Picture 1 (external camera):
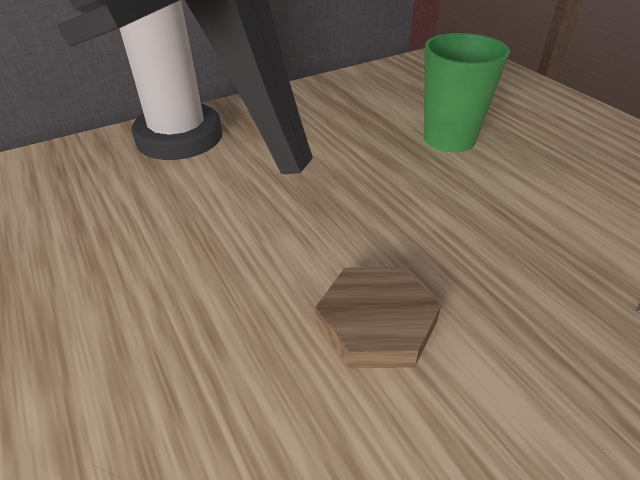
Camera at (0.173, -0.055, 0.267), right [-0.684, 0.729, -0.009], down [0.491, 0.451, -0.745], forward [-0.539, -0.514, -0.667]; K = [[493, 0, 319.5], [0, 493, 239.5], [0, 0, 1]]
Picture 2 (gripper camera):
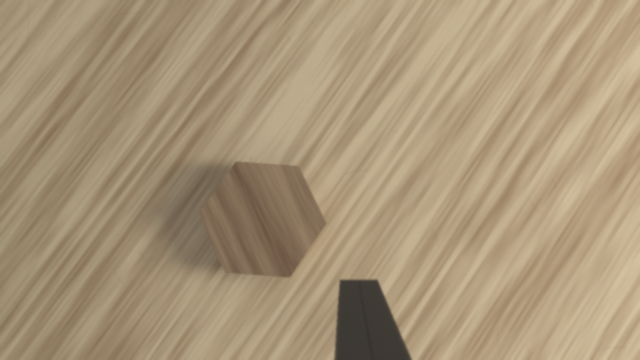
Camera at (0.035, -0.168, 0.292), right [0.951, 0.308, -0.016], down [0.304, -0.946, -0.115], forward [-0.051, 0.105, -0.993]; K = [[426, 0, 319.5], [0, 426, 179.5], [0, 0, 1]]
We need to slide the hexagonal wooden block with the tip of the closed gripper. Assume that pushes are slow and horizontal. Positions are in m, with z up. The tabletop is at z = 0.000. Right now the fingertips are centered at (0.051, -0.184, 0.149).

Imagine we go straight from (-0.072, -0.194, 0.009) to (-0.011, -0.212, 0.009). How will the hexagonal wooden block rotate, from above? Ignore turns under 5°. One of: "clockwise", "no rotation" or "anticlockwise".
anticlockwise
